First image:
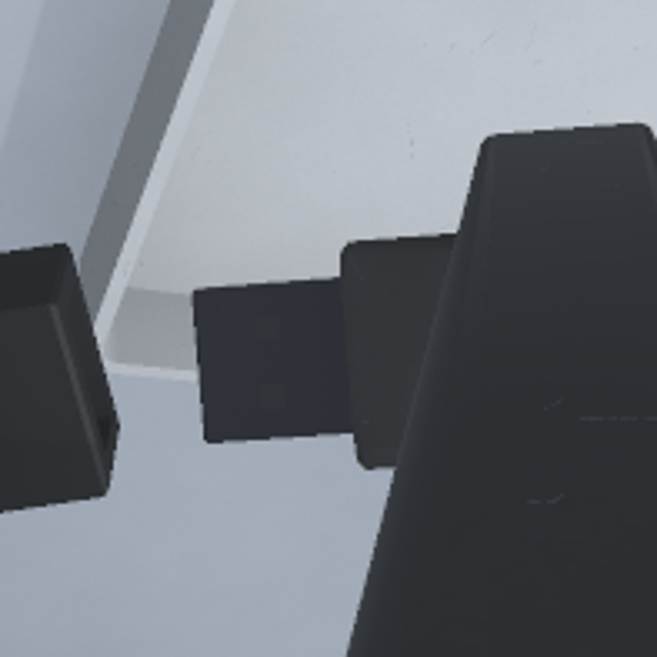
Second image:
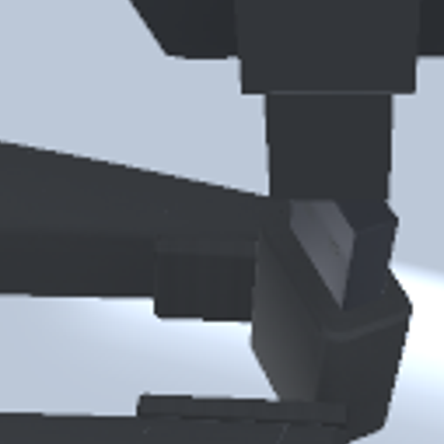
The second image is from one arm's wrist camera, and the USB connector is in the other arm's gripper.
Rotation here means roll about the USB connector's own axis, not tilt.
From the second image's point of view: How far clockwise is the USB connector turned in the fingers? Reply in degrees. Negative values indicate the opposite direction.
-27
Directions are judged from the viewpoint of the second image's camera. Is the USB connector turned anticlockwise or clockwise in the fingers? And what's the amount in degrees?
27° anticlockwise
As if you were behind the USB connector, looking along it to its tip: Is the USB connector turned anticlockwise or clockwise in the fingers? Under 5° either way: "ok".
Clockwise
